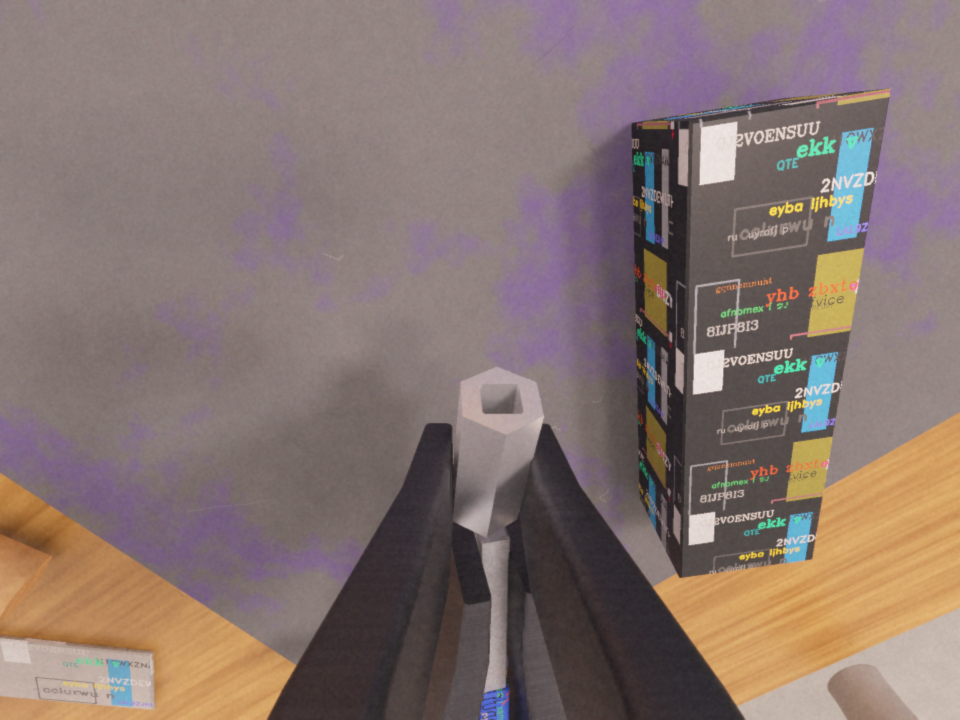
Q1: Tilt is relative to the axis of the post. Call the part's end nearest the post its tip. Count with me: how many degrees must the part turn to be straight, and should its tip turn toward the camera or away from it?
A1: 16 degrees, toward the camera.
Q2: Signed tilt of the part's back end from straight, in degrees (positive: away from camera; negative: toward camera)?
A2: -16°
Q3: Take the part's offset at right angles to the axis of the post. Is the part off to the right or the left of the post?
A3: It's off to the left.
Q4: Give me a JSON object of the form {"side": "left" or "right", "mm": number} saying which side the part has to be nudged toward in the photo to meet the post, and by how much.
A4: {"side": "right", "mm": 2}
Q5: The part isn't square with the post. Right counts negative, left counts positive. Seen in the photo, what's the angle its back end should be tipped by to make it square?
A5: 6°
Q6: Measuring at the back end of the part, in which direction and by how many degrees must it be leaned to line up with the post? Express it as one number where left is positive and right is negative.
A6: +6°
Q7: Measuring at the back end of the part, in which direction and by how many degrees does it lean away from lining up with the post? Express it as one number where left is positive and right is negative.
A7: -6°
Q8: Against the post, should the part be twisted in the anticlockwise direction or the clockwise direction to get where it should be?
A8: anticlockwise
